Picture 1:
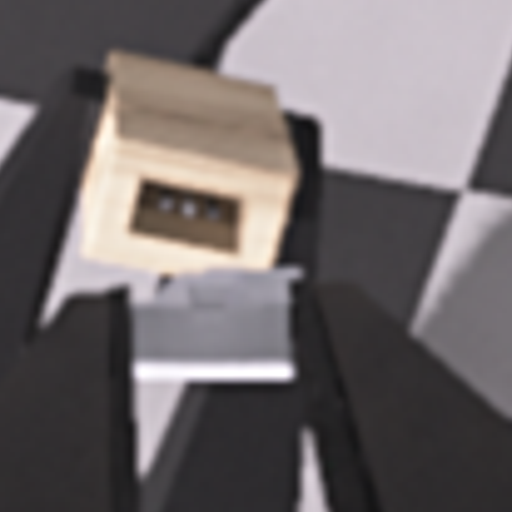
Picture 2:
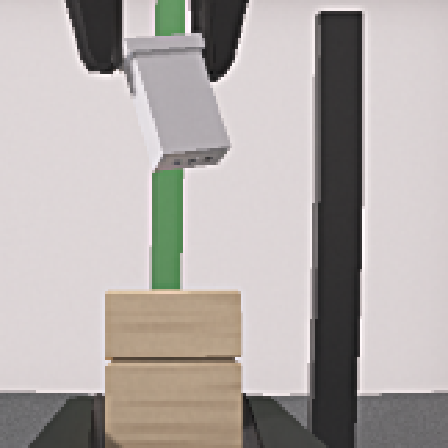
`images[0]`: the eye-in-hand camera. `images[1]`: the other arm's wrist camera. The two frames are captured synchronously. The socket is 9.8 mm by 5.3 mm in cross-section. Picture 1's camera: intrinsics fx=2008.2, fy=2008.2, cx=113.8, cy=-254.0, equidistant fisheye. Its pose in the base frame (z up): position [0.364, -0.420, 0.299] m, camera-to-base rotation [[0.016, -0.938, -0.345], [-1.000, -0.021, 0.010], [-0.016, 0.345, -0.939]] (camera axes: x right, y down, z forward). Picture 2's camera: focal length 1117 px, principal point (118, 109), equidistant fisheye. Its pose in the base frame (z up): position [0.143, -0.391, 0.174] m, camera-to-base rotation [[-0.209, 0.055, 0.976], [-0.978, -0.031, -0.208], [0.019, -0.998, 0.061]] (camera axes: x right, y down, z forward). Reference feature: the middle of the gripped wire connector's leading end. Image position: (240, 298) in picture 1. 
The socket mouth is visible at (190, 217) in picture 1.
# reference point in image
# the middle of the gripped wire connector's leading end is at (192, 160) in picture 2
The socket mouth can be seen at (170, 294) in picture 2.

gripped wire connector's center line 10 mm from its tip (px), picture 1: (223, 322)
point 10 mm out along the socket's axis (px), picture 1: (196, 266)
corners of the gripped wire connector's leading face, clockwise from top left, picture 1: (180, 269), (300, 268), (301, 327), (182, 328)
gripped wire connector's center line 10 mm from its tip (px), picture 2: (171, 91)
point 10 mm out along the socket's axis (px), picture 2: (170, 212)
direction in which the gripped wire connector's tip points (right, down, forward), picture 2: [0.24, 0.87, -0.43]
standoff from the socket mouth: 16.6 mm
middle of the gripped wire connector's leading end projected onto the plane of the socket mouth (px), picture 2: (194, 294)
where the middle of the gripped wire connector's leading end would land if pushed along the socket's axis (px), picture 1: (227, 214)

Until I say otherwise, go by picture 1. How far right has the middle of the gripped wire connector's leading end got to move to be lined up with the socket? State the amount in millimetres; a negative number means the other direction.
-3.0

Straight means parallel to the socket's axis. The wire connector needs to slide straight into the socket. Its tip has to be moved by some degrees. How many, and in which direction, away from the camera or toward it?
16 degrees, toward the camera.

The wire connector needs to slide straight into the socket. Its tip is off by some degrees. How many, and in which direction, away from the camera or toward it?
16 degrees, away from the camera.

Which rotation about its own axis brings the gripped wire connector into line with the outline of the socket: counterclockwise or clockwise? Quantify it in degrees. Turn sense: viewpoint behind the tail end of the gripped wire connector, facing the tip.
16° clockwise

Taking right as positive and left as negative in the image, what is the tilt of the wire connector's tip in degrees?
9°

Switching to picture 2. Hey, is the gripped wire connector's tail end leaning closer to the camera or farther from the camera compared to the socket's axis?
farther

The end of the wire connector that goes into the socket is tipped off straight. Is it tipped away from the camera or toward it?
toward
